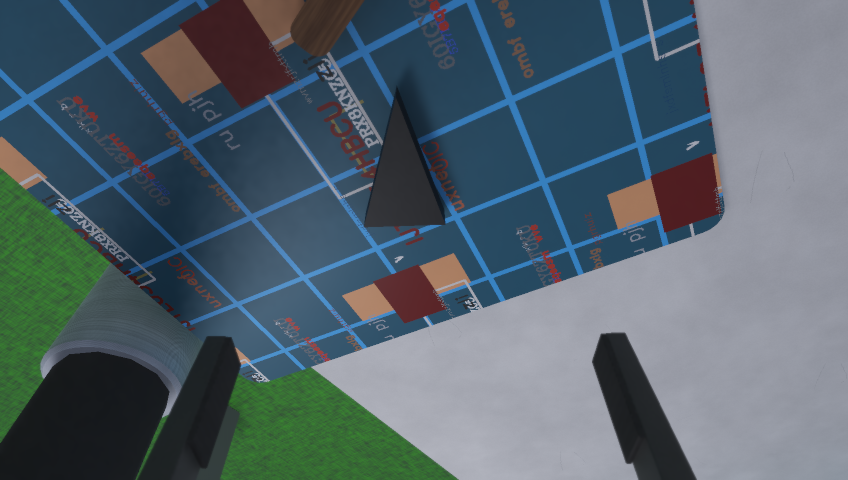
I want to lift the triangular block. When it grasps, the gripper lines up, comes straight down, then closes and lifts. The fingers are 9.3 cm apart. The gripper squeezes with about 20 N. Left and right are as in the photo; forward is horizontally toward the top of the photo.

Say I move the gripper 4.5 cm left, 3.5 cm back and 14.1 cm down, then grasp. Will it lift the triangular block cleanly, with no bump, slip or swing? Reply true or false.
false
